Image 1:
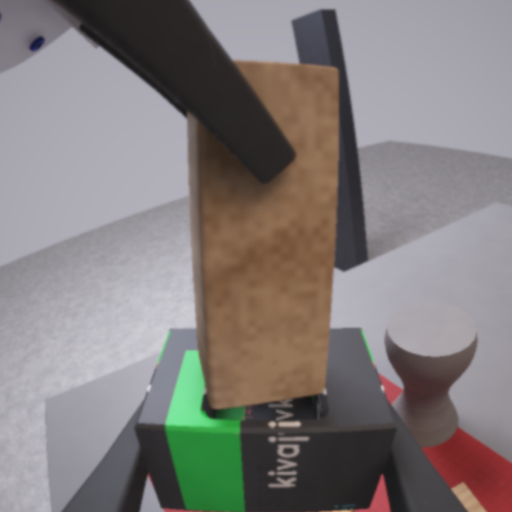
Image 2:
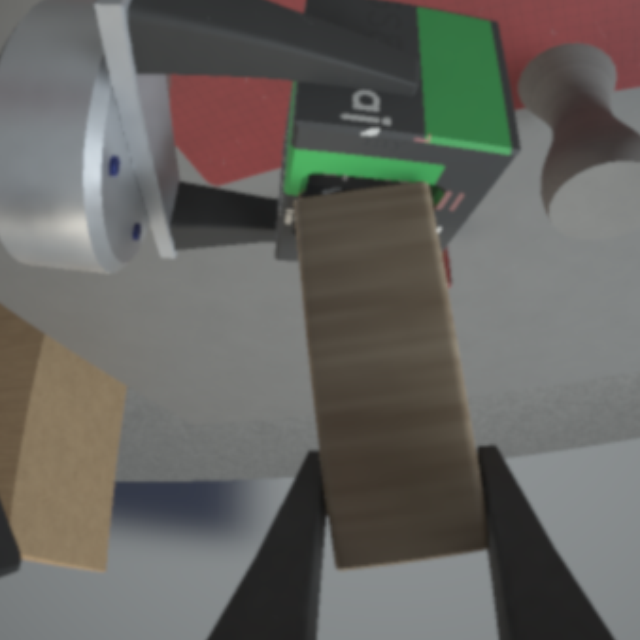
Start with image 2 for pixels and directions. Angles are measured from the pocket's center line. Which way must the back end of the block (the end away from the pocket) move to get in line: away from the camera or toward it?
Toward it

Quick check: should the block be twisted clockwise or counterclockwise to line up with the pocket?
clockwise

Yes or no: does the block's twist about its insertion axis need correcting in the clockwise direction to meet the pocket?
Yes

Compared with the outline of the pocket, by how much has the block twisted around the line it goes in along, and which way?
Anticlockwise, 14.9°.

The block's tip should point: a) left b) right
b

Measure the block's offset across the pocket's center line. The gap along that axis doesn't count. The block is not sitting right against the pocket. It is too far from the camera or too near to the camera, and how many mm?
Too near to the camera, by 2 mm.

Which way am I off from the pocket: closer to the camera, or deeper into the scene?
Closer to the camera.

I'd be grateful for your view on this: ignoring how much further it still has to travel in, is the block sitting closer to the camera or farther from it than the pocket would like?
closer
